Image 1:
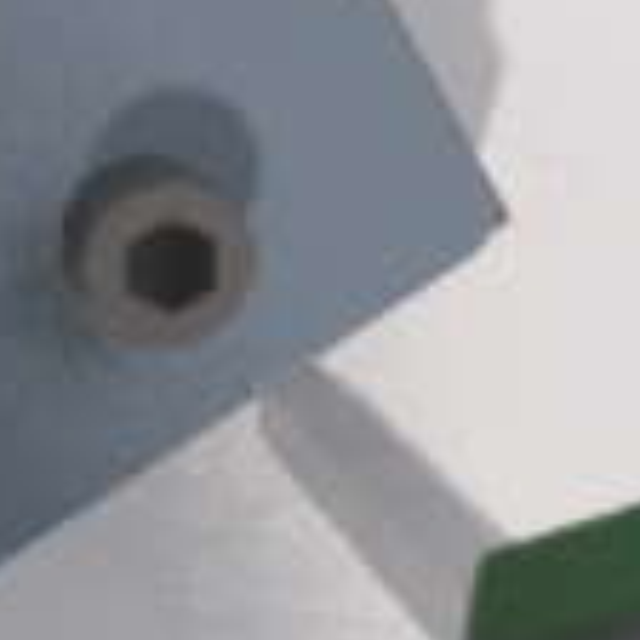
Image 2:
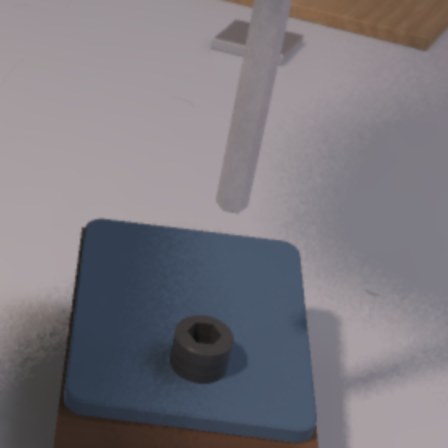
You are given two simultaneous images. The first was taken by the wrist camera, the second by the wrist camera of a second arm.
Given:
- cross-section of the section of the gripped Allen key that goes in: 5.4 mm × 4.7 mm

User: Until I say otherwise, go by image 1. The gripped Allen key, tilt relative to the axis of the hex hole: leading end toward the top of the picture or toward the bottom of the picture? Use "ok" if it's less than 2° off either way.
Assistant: ok
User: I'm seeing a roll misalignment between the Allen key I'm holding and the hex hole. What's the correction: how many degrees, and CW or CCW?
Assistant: 6° CCW
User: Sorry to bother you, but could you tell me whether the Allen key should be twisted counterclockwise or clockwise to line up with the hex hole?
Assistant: Counterclockwise
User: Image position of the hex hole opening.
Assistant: x=172, y=266
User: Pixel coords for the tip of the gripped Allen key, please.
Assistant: x=302, y=406
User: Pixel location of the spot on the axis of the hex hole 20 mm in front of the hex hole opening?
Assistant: x=256, y=357
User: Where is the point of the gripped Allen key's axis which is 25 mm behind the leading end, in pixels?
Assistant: x=462, y=577
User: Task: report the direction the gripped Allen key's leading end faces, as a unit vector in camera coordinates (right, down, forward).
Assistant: [-0.42, -0.24, 0.87]
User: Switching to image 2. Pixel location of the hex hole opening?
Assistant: x=204, y=333
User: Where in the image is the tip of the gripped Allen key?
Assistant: x=231, y=205
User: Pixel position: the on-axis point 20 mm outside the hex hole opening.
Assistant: x=222, y=247
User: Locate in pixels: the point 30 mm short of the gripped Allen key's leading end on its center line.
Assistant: x=263, y=46
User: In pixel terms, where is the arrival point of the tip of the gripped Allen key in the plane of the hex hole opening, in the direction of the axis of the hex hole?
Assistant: x=204, y=333
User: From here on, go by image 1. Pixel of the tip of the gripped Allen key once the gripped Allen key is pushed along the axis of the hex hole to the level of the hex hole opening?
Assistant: x=172, y=266
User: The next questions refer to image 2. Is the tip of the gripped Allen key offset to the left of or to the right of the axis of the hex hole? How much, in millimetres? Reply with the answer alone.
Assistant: 0.0 mm
